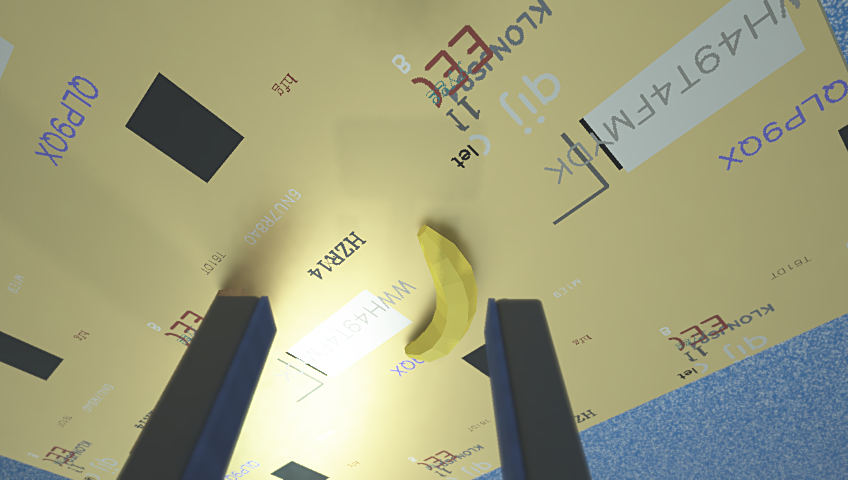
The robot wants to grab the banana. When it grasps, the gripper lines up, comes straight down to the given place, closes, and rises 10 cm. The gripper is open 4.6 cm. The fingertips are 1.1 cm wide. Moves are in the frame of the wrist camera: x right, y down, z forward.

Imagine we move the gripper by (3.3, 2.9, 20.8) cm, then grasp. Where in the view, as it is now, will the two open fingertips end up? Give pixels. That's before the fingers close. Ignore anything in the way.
(424, 305) and (492, 306)

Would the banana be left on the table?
No

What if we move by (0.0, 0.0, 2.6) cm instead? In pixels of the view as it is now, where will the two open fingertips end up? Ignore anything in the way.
(305, 297) and (472, 299)

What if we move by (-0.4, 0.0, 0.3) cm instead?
(262, 310) and (467, 312)

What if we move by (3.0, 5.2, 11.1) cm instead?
(418, 386) and (517, 387)

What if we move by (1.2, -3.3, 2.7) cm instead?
(349, 179) and (515, 180)

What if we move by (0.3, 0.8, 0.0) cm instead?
(286, 351) and (498, 353)

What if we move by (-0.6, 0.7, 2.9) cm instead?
(286, 321) and (450, 323)

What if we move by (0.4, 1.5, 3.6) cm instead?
(328, 344) and (482, 346)
